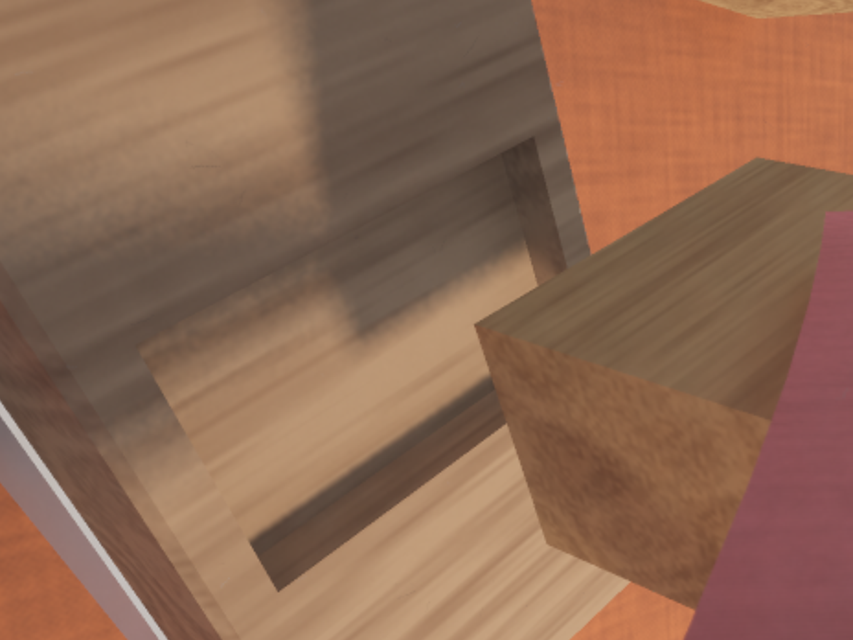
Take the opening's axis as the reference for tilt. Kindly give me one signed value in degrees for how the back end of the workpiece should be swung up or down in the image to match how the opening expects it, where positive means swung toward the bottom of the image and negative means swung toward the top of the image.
+2°

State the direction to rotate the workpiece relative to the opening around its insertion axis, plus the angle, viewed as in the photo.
counterclockwise, 2°

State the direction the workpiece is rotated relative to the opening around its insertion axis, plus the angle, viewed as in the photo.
clockwise, 2°

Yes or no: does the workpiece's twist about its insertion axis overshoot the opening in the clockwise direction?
Yes

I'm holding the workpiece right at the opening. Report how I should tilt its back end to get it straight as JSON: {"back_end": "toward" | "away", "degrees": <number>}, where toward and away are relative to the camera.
{"back_end": "away", "degrees": 3}

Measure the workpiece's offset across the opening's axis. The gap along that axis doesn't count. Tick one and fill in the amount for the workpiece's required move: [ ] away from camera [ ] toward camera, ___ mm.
Toward camera, 12.0 mm

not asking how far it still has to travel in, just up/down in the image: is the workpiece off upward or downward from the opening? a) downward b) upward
b

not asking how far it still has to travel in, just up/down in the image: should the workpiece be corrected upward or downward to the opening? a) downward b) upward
a
